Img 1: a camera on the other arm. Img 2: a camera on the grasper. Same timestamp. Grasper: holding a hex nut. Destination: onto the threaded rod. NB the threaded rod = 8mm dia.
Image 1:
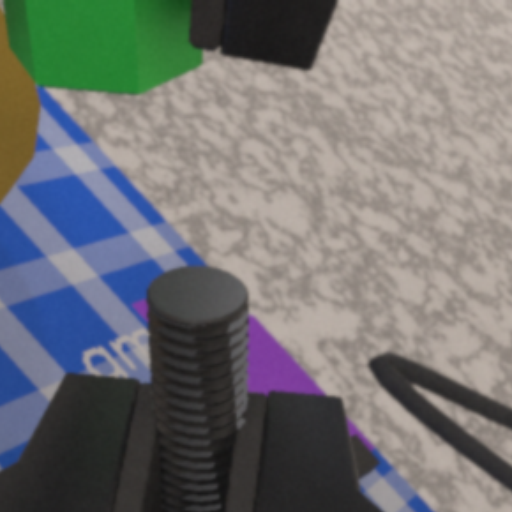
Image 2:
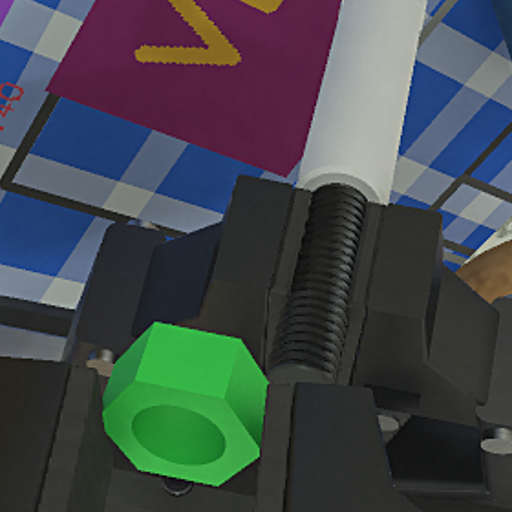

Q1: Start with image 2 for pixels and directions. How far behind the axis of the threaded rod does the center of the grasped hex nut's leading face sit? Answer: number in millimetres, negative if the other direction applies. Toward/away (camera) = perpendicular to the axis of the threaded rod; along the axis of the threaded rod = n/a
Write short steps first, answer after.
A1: Image 2: leading end at (196, 376), threaded rod at (298, 390)
Image 1: leading end at (106, 59), threaded rod at (197, 291)
Let g be the gap along the axis, d the offset away from image 2's camera, and s the offset to the right in image 2
s ≈ -9.9 mm
In image 2 it looks 0.7 mm out along the axis: 0.78 g + 0.62 d + 0.04 s = 0.7
In image 1 it looks 17.2 mm out along the axis: 0.84 g - 0.53 d - 0.13 s = 17.2
Solving: g = 11.2 mm, d = -12.3 mm
Answer: -12.3
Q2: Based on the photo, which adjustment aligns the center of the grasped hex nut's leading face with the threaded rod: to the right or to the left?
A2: Right
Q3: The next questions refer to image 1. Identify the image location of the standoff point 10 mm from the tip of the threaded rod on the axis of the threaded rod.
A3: (195, 165)
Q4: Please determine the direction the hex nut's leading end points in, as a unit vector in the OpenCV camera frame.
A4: [-0.06, 0.71, 0.70]
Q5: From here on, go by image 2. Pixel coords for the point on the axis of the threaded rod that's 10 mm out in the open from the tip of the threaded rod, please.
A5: (281, 467)
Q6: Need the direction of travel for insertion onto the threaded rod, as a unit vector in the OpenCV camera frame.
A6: [0.18, -0.83, 0.53]
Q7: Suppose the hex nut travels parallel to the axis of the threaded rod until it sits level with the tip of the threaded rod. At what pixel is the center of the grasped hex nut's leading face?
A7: (222, 286)
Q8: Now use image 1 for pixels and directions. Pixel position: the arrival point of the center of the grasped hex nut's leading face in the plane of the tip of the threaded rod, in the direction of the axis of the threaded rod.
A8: (116, 195)
